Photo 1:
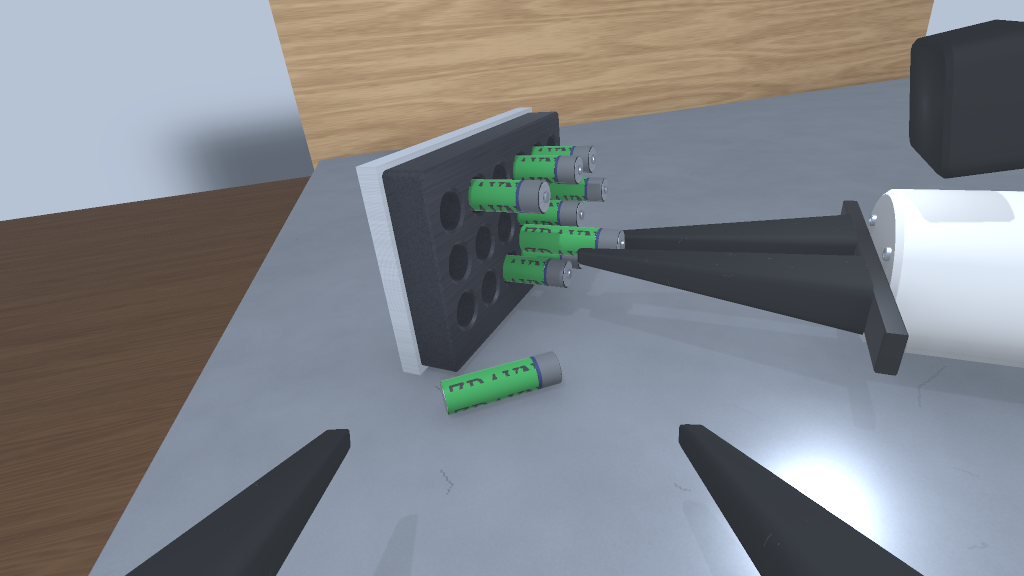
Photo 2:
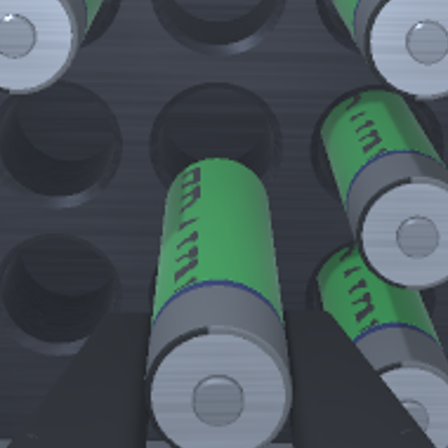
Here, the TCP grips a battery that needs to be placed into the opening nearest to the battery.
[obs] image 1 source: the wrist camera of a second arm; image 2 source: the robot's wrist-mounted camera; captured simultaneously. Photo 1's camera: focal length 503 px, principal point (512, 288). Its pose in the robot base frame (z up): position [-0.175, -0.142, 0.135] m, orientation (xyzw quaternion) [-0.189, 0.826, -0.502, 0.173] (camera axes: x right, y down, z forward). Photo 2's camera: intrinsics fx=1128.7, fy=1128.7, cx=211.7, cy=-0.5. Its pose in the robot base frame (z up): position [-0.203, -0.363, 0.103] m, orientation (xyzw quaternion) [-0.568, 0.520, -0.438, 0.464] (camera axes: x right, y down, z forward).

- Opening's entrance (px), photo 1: (506, 226)
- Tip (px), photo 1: (524, 237)
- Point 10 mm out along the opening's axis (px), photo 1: (524, 227)
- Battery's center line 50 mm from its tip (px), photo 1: (621, 244)
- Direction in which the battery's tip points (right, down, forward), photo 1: [-0.90, -0.11, 0.42]
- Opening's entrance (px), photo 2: (216, 147)
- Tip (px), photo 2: (217, 206)
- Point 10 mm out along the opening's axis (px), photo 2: (216, 169)
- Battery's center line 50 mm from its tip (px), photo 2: (218, 396)
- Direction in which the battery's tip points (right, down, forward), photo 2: [0.00, -0.18, 0.98]
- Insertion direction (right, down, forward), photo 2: [0.00, -0.19, 0.98]
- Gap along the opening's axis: 9.5 mm
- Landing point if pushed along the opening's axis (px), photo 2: (216, 183)
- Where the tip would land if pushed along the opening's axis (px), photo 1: (507, 236)
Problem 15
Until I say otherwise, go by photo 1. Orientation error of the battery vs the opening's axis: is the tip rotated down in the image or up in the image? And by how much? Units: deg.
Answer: 0°
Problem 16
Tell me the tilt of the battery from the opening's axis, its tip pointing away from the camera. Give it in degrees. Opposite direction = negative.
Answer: 0
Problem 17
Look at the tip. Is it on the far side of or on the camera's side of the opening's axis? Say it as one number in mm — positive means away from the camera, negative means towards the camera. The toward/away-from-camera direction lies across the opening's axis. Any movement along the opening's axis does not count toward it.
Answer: 2.2
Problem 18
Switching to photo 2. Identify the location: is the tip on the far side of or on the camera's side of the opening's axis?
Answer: Far side
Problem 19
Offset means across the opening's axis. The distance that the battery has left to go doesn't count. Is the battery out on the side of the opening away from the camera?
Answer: Yes
